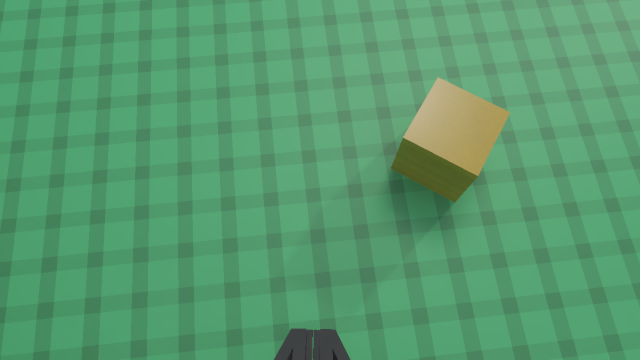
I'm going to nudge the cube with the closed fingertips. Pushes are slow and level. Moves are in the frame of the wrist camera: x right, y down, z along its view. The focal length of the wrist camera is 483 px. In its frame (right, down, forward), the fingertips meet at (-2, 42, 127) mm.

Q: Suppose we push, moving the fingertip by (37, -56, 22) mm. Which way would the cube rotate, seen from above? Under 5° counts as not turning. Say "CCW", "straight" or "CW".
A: CW
